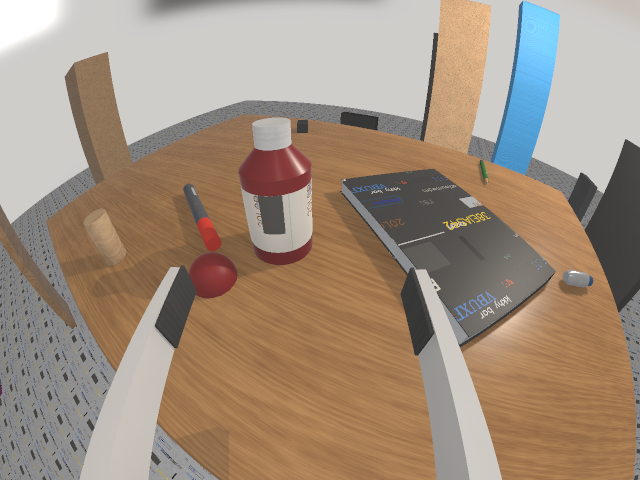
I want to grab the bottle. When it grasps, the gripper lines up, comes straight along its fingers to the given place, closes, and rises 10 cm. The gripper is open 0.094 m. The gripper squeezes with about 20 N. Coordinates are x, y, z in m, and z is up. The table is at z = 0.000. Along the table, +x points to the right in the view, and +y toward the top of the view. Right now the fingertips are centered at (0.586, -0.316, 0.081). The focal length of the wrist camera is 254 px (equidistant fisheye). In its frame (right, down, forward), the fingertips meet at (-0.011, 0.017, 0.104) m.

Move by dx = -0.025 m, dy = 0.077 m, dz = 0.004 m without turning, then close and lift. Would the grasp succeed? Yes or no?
No

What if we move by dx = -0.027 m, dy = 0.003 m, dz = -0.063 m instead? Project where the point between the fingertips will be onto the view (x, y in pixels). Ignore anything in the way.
(258, 340)

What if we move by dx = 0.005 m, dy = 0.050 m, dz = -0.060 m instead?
(311, 283)
